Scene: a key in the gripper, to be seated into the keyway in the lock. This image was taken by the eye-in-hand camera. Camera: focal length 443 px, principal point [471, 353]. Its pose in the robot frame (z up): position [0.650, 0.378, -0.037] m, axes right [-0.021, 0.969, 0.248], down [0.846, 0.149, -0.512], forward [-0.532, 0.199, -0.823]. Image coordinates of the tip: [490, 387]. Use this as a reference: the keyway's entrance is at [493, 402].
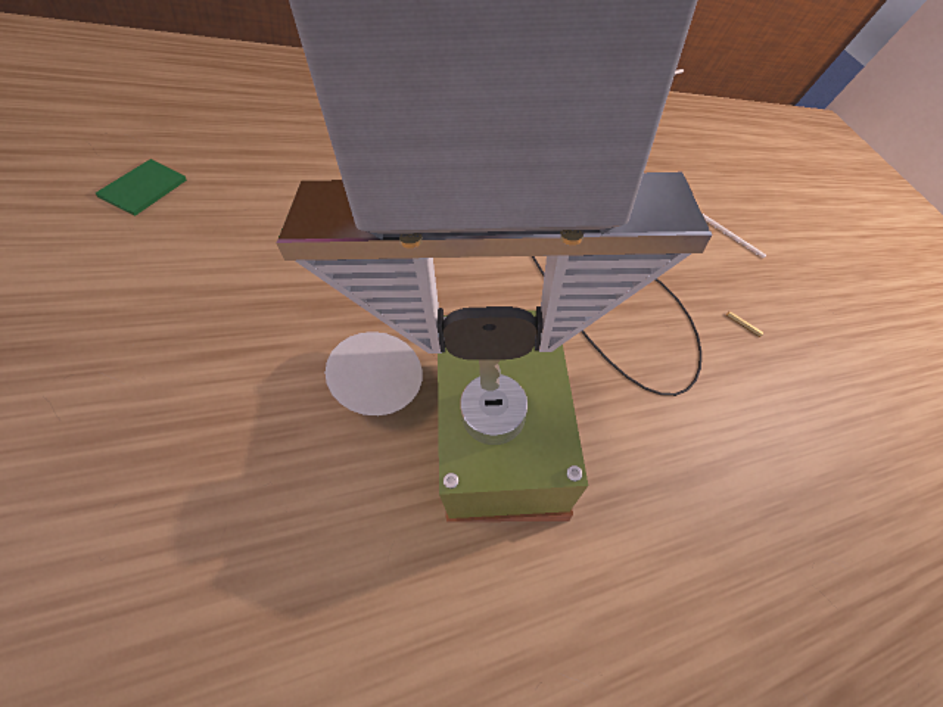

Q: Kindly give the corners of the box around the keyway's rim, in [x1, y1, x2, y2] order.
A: [484, 399, 502, 406]

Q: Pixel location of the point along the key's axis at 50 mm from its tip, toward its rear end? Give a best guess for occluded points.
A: [489, 325]

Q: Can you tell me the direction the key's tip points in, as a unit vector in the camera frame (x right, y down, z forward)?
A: [0.05, 0.44, 0.90]

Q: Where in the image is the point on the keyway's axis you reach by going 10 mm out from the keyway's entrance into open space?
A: [493, 393]

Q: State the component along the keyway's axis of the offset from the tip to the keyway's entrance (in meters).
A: 0.028 m

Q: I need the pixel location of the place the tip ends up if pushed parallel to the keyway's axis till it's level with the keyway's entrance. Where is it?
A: [490, 415]

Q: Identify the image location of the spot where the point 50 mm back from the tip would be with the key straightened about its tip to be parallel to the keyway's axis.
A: [490, 313]

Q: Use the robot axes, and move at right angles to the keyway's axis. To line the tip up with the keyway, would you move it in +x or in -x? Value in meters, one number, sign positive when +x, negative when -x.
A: -0.006

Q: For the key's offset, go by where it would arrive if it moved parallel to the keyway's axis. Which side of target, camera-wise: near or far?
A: Near.

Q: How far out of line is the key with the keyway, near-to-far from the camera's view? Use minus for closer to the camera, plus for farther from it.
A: -6 mm

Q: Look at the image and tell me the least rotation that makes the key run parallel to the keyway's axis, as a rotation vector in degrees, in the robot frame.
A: [0, -5, -1]

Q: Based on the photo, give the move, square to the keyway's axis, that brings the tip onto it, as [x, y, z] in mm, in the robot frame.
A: [-6.4, 1.3, 0.5]

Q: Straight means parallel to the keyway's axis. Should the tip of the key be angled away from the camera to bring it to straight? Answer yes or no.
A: no

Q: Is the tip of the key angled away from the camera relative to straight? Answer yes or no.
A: yes
